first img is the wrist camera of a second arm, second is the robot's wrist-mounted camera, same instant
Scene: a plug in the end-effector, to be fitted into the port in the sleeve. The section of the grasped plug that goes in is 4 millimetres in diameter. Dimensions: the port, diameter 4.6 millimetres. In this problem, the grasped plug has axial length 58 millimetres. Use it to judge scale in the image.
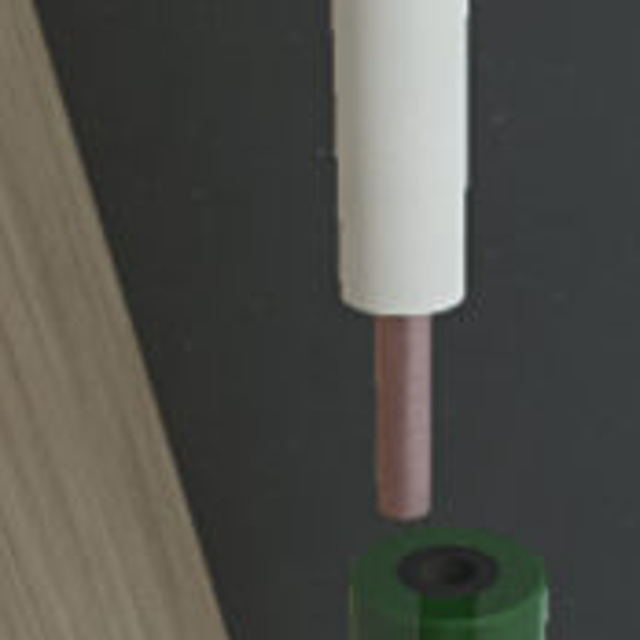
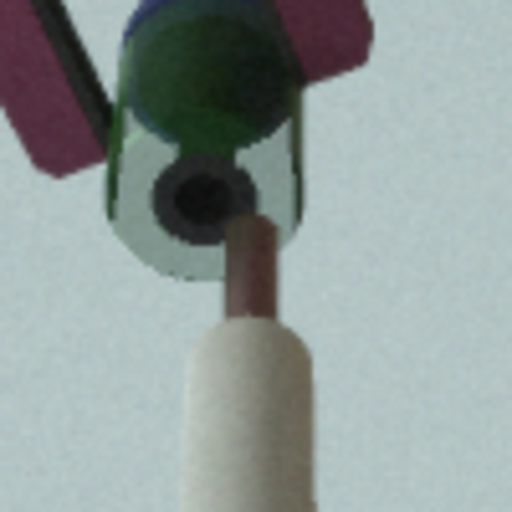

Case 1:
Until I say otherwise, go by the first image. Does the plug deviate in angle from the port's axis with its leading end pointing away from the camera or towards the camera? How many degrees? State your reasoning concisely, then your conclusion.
Leading end at [404, 513]
30 mm back along its center line: [400, 125]
If it were straight, that would be at [400, 125]
The difference has a component of 0.0 px away from the camera
At about 4.01 px/mm, that's 0.0 / 4.01 = 0.0 mm
Its tail end leans asin(0.0 / 30) = 0° that way
Final answer: 0 deg
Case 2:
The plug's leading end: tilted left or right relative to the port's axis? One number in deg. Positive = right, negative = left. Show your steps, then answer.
Leading end at [404, 513]
30 mm back along its center line: [400, 125]
If it were straight, that would be at [400, 125]
The difference has a component of 0.0 px right
At about 14.75 px/mm, that's 0.0 / 14.75 = 0.0 mm
Its tail end leans asin(0.0 / 30) = 0° that way
Final answer: 0
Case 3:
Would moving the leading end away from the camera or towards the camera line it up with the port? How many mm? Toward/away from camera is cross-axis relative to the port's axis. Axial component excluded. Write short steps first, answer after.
The first image: leading end at [404, 513], port at [448, 571]
The second image: leading end at [252, 231], port at [204, 200]
Let g be the gap along the axis, d the offset away from the first image's camera, and s the offset to the right in the first image
s ≈ -3.4 mm
In the first image it looks 4.5 mm out along the axis: 0.86 g + 0.51 d + 0.01 s = 4.5
In the second image it looks 2.1 mm out along the axis: 0.51 g + 0.77 d + 0.37 s = 2.1
Solving: g = 4.4 mm, d = 1.4 mm
Final answer: 1.4 mm towards
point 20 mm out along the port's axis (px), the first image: [449, 331]
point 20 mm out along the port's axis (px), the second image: [197, 348]
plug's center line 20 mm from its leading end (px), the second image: [249, 385]
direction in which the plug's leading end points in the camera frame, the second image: [0.01, -0.60, 0.80]
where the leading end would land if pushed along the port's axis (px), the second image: [252, 201]
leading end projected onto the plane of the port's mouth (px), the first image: [404, 561]
